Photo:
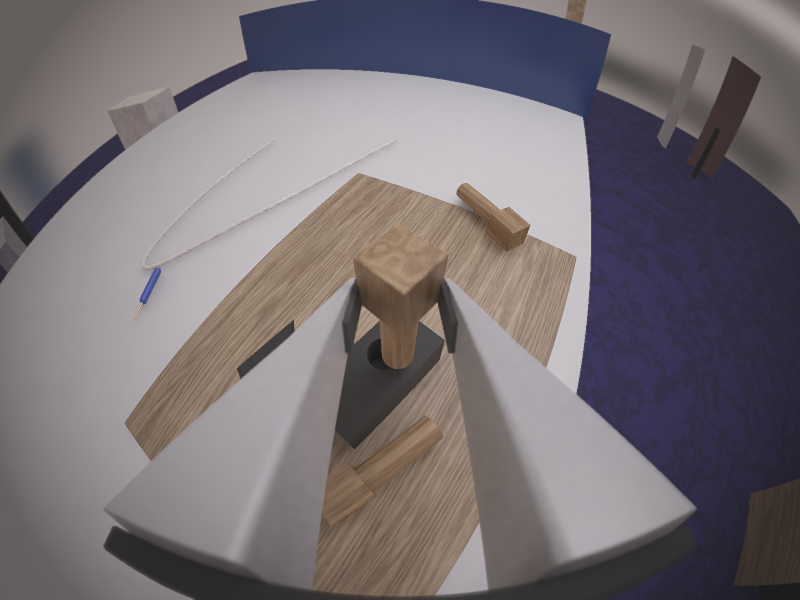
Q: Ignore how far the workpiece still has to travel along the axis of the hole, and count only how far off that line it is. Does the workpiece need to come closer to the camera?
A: No.
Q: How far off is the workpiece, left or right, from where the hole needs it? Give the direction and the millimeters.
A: 8.5 mm right
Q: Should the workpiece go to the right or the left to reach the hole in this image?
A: The left
